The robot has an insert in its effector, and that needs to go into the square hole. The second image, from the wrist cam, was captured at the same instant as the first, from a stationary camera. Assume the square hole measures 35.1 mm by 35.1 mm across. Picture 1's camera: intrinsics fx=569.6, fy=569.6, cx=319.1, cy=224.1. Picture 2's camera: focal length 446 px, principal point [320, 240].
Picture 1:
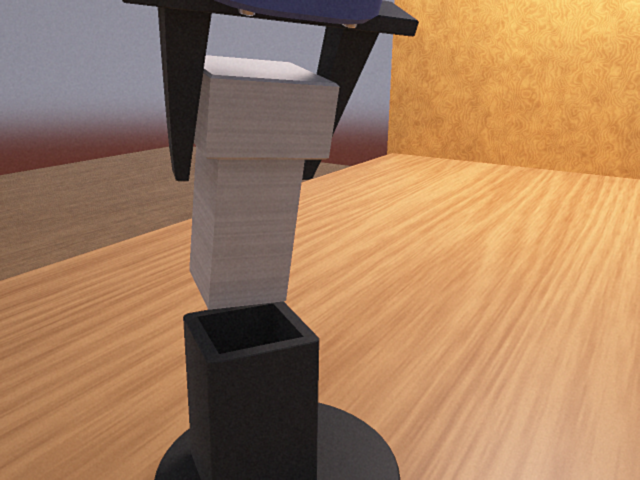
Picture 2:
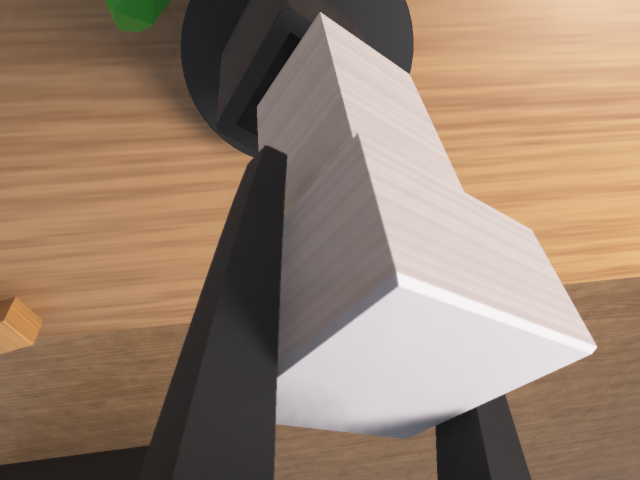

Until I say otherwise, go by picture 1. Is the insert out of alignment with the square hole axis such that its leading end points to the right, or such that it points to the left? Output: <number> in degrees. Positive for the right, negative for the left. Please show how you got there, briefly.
Leading end at [236, 285]
50 mm back along its center line: [246, 174]
If it were straight, that would be at [233, 170]
The difference has a component of 13.3 px to the right
At about 2.52 px/mm, that's 13.3 / 2.52 = 5.3 mm
Its tail end leans asin(5.3 / 50) = 6° that way, so its leading end points to the left
=> -6
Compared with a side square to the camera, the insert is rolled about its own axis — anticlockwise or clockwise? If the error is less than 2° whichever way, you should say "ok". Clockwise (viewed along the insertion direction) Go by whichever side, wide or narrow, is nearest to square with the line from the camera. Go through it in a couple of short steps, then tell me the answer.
Across its leading end, its midline runs from [198, 289] to [272, 281]
Square to the camera, that would run from [197, 282] to [274, 288]
So it's rolled about 19° anticlockwise
=> anticlockwise
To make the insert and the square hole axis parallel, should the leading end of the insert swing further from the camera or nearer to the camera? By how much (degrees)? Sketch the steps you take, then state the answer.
Leading end at [236, 285]
50 mm back along its center line: [246, 174]
If it were straight, that would be at [233, 170]
The difference has a component of 2.9 px nearer to the camera
At about 0.5 px/mm, that's 2.9 / 0.5 = 5.8 mm
Its tail end leans asin(5.8 / 50) = 7° that way, so its leading end points further from the camera
=> 7° nearer
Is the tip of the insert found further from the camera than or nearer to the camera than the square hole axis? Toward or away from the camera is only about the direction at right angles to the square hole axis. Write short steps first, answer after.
Picture 1: leading end at [236, 285], square hole at [248, 326]
Picture 2: leading end at [332, 90], square hole at [306, 107]
Let g be the gap along the axis, d the offset away from picture 1's camera, and s the offset to the right in picture 1
s ≈ -4.7 mm
In picture 1 it looks 17.6 mm out along the axis: 0.89 g + 0.45 d = 17.6
In picture 2 it looks 8.9 mm across the axis (right is positive): 0.91 d + 0.42 s = 8.9
Solving: g = 13.7 mm, d = 11.9 mm
=> further
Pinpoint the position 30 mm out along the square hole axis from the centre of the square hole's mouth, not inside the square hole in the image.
[247, 258]
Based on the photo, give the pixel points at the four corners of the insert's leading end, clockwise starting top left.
[189, 270], [260, 264], [286, 301], [208, 309]
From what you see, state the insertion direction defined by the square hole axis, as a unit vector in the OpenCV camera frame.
[-0.01, 0.96, 0.29]
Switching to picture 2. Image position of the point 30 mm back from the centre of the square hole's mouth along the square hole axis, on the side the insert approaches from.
[319, 152]
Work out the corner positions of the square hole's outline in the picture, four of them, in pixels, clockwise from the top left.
[290, 31], [378, 90], [319, 168], [235, 124]
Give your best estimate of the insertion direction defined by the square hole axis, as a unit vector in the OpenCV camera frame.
[-0.14, -0.65, 0.75]
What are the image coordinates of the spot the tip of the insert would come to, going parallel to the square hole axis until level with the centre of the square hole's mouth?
[325, 73]
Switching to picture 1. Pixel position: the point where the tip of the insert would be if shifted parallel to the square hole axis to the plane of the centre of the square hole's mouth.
[237, 314]
